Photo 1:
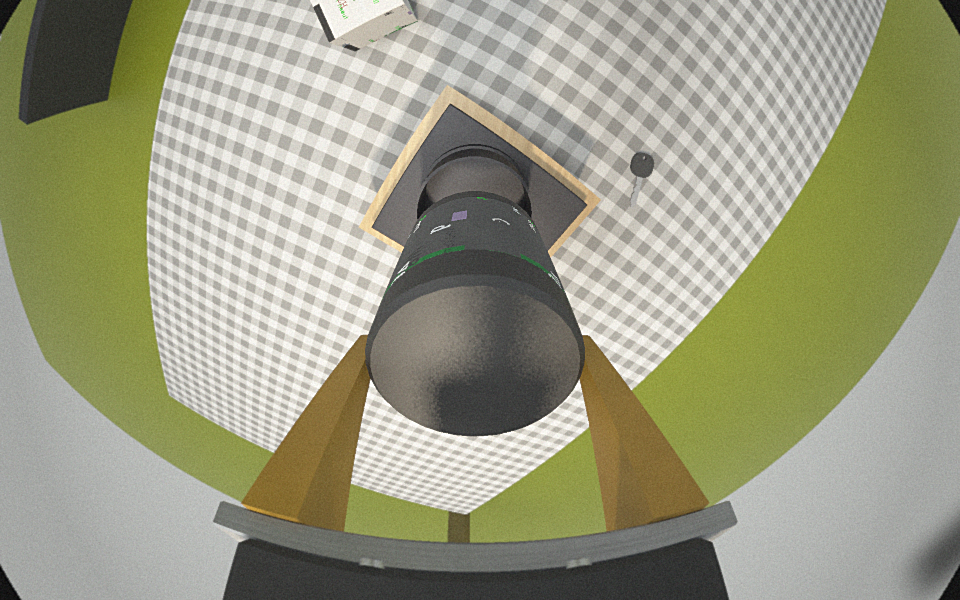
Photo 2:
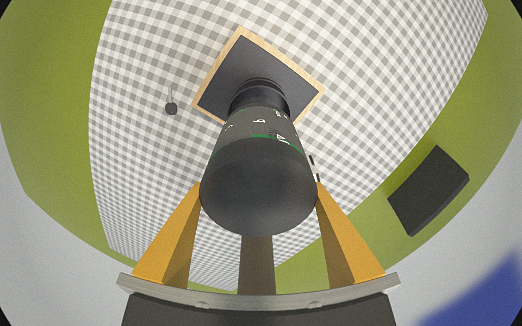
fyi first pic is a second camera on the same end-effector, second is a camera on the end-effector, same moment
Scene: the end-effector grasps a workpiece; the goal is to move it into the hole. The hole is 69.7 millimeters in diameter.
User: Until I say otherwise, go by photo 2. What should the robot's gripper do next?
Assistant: It's lined up and straight, so push it straight in.
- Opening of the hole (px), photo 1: (474, 216)
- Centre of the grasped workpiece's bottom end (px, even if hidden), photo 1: (475, 255)
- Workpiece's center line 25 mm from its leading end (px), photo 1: (475, 282)
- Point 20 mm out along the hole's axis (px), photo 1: (474, 228)
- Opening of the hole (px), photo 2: (259, 117)
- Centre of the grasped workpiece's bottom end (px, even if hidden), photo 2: (258, 137)
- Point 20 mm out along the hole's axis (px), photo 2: (259, 124)
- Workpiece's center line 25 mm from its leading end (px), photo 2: (258, 152)
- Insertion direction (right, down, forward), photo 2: [-0.01, -0.57, 0.82]
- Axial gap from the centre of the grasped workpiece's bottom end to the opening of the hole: 51.6 mm
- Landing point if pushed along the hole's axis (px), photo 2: (258, 116)
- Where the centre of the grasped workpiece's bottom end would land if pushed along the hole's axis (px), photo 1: (475, 218)
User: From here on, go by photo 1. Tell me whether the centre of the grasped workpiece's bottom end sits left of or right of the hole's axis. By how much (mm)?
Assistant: 0.6 mm right
